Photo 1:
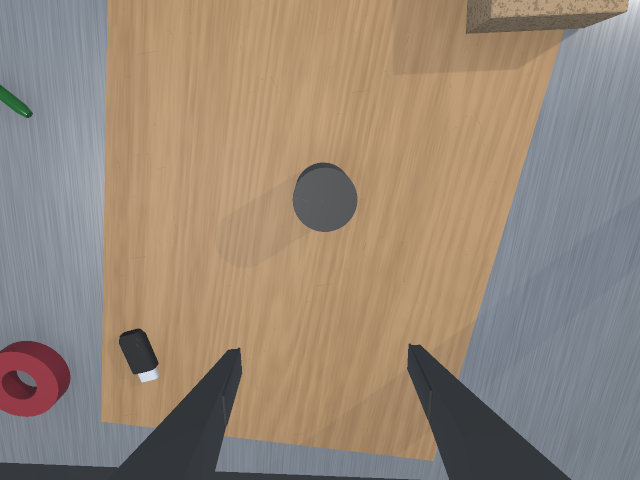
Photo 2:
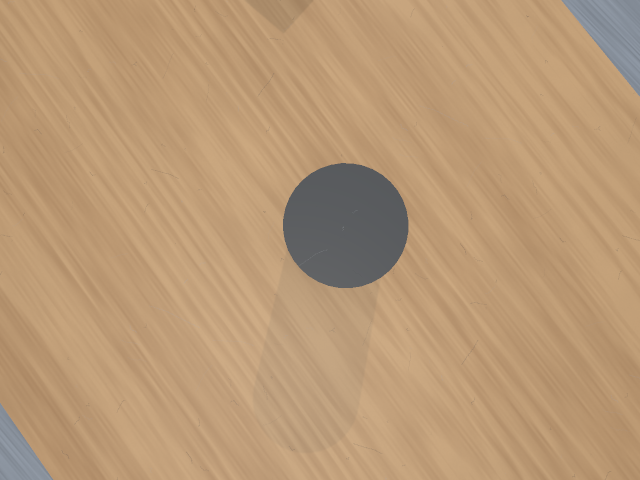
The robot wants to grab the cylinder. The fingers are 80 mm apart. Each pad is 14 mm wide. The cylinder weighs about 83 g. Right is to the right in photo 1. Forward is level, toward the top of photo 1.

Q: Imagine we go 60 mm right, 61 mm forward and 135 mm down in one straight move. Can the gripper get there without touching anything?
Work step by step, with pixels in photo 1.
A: Path of the gripper's tip: [324, 358] to [396, 190]
Height above the table: 174 mm to 38 mm
After 148 mm, a finger hits the cylinder at [339, 207].
Answer: No
